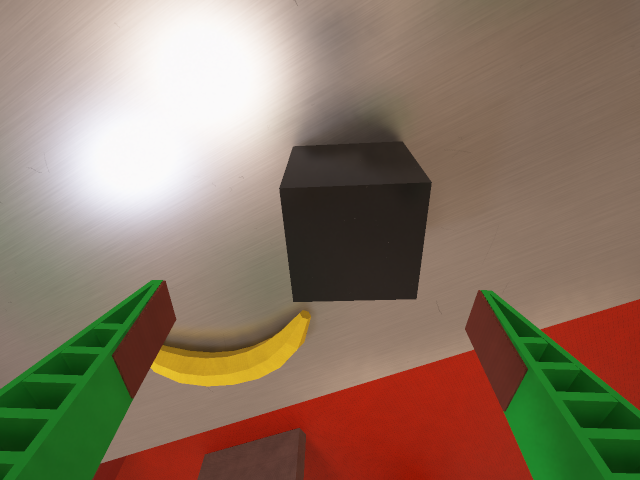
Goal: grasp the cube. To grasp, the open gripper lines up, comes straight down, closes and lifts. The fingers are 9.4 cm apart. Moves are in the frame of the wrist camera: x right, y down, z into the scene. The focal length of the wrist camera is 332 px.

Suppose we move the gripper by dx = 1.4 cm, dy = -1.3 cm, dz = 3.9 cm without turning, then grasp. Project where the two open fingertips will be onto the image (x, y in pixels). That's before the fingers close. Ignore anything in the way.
(243, 252) and (461, 259)

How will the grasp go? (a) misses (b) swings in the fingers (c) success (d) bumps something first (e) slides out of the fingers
a

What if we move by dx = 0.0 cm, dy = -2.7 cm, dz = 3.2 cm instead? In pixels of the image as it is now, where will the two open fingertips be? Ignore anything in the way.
(206, 221) and (435, 228)

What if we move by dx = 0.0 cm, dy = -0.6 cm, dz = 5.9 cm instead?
(224, 267) and (416, 273)

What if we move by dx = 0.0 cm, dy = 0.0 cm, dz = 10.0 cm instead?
(244, 270) and (396, 275)

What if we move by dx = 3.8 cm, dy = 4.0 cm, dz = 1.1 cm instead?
(295, 409) and (565, 418)
